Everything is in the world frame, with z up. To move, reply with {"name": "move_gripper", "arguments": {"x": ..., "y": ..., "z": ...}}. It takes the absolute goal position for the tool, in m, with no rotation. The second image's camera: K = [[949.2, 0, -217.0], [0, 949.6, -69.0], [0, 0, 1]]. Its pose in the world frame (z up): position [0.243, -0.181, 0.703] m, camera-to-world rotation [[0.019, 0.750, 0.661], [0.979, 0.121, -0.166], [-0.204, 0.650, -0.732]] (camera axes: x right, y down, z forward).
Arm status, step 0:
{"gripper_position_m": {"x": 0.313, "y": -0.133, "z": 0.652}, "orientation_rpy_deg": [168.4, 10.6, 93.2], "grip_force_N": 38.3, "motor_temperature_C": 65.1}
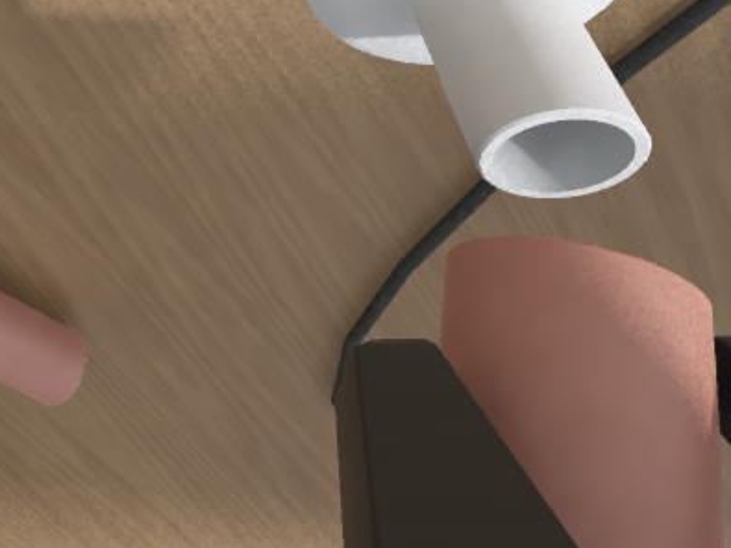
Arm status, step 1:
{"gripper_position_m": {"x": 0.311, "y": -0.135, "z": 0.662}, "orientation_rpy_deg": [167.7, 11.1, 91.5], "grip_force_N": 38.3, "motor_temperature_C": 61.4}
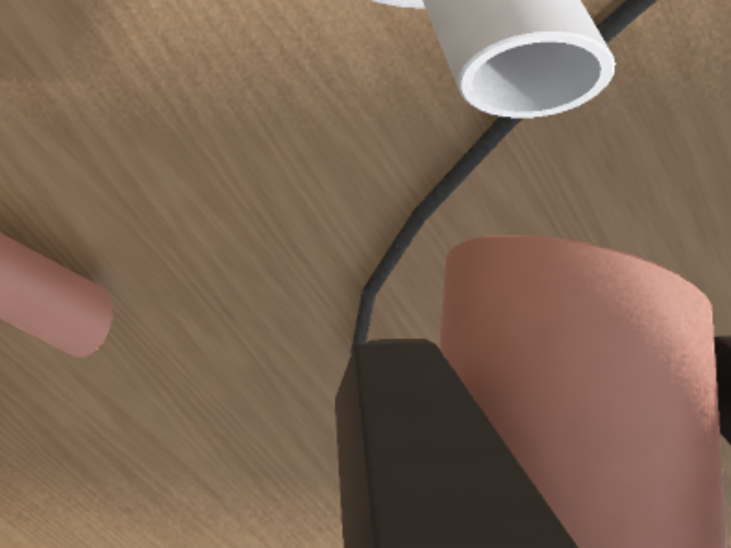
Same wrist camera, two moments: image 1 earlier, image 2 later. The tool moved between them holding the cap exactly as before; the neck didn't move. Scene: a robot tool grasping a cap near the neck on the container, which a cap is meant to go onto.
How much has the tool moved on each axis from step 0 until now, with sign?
{"x": -0.002, "y": -0.002, "z": 0.010}
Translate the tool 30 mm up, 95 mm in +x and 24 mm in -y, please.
{"name": "move_gripper", "arguments": {"x": 0.406, "y": -0.159, "z": 0.692}}
